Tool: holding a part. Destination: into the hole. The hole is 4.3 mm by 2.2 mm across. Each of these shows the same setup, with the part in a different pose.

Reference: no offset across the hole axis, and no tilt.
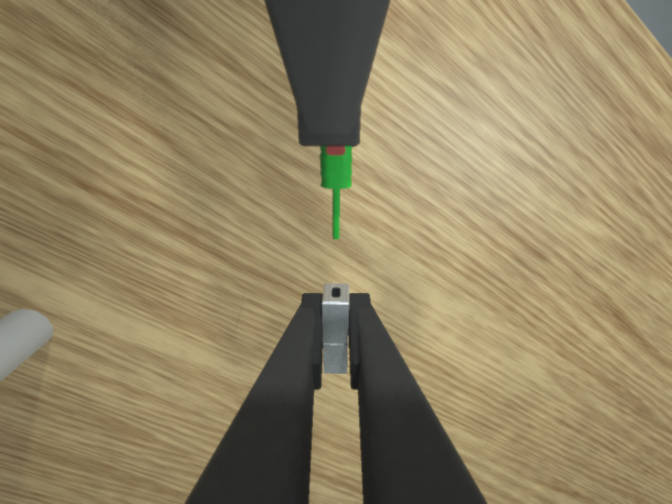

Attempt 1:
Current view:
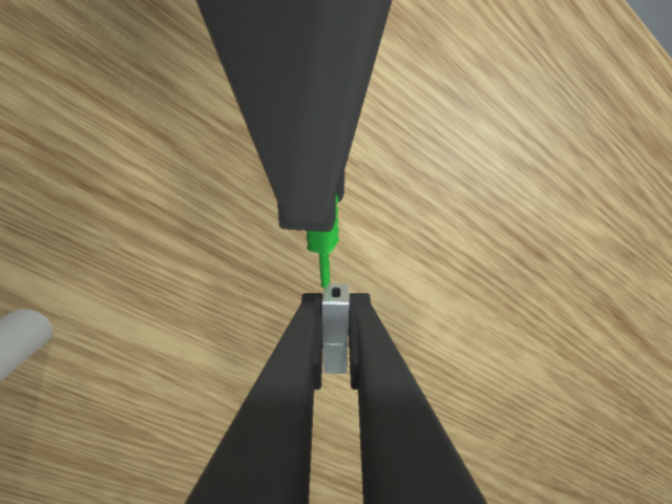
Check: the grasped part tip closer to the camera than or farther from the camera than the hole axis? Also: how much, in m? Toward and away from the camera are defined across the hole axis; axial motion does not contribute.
0.0029 m farther
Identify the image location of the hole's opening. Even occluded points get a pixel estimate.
(336, 292)

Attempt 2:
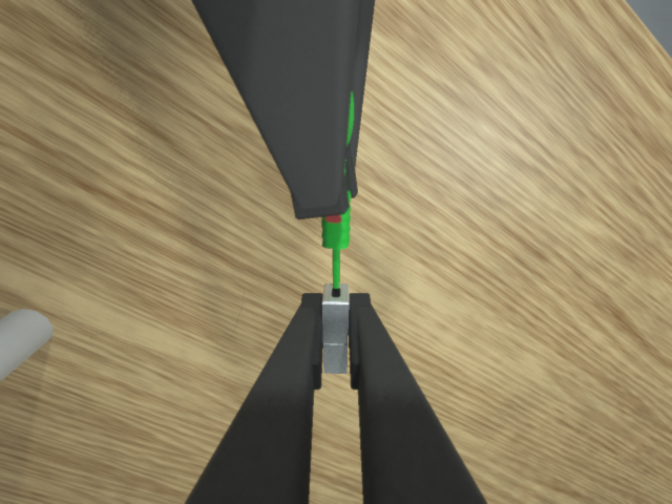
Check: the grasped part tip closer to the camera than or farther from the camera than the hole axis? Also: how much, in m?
0.0031 m farther
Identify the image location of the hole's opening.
(336, 292)
